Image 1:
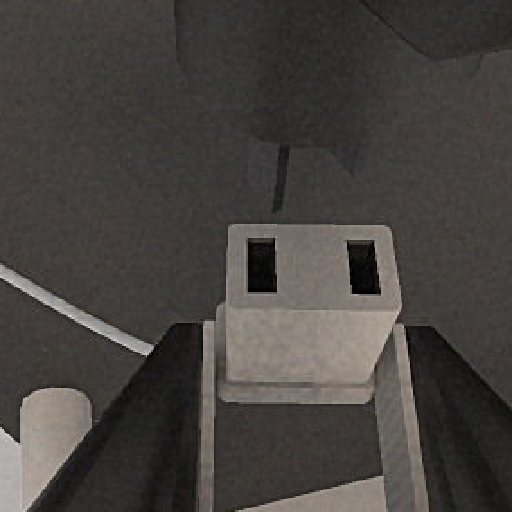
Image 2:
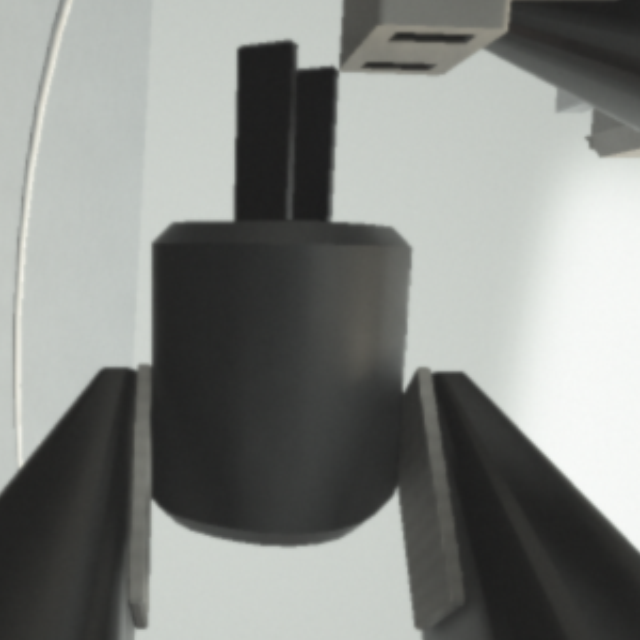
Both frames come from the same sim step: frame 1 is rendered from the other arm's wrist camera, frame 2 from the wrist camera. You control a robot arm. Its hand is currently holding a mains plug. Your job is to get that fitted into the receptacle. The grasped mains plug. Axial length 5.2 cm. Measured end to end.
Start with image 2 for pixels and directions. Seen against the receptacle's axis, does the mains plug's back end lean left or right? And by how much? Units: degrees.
right, 1°
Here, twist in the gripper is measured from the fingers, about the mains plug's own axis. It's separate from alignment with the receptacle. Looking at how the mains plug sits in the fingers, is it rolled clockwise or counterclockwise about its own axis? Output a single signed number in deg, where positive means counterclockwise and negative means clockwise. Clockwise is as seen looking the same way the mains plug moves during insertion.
30
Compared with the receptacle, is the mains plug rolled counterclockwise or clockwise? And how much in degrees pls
counterclockwise, 30°
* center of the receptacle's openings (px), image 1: x=312, y=265
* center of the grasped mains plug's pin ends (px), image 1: x=304, y=179
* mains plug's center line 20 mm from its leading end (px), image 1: x=327, y=49
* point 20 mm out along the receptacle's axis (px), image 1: x=339, y=143
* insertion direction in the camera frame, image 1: [-0.01, 0.50, 0.87]
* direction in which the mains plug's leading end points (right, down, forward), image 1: [-0.01, 0.49, 0.87]
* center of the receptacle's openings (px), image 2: x=413, y=53
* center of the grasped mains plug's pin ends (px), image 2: x=290, y=56
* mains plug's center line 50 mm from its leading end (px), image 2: x=275, y=487
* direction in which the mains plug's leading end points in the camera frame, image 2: [0.02, -0.98, -0.19]
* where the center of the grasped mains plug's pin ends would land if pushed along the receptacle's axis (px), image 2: x=291, y=49
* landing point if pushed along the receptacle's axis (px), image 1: x=303, y=183
